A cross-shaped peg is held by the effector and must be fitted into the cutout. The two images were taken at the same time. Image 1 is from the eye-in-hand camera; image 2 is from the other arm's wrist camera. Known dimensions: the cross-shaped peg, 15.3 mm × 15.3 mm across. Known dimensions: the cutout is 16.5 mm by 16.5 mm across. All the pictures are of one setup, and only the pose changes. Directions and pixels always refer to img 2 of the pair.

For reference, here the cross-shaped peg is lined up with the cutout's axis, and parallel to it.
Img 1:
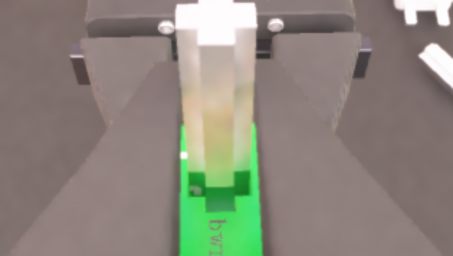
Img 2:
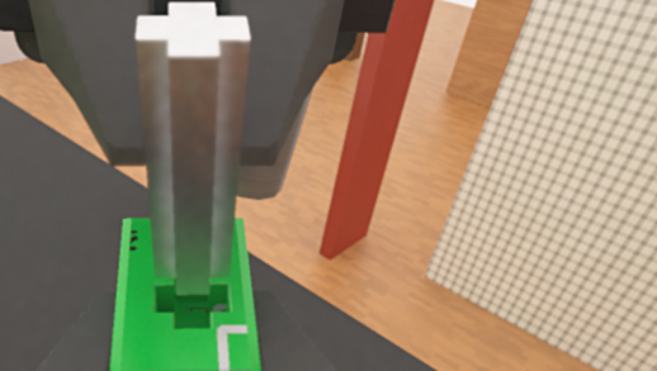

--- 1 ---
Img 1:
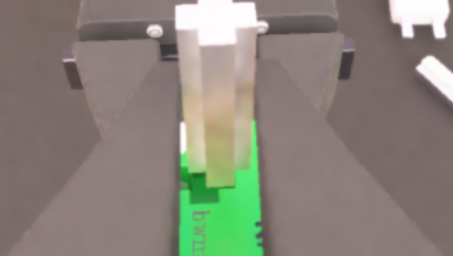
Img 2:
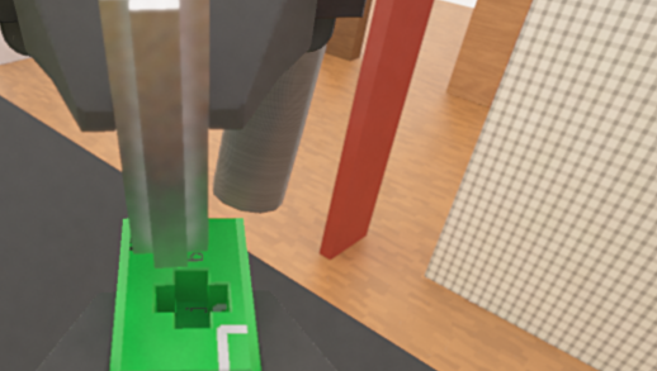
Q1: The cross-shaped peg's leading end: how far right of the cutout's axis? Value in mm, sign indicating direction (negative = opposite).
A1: -4.4

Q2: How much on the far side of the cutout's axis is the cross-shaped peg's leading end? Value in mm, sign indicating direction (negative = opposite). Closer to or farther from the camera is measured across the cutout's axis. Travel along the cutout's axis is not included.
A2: 4.5
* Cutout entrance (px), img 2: [191, 297]

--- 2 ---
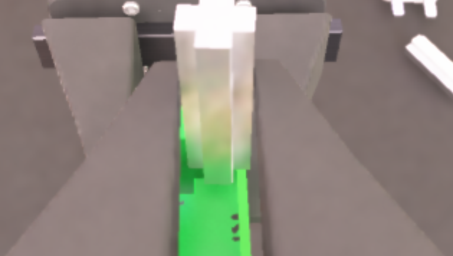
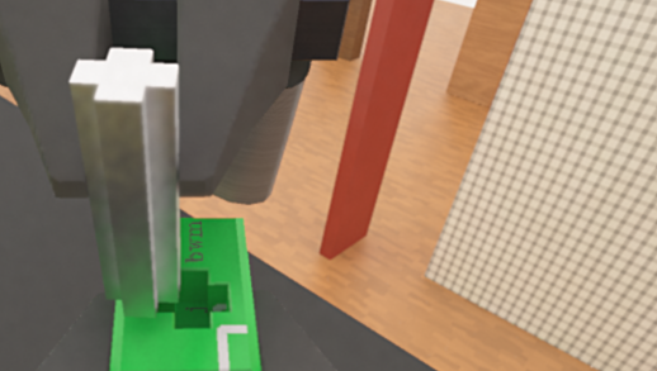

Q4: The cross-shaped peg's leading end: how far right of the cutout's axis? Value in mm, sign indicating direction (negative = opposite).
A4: -10.4
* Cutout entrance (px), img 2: [191, 297]
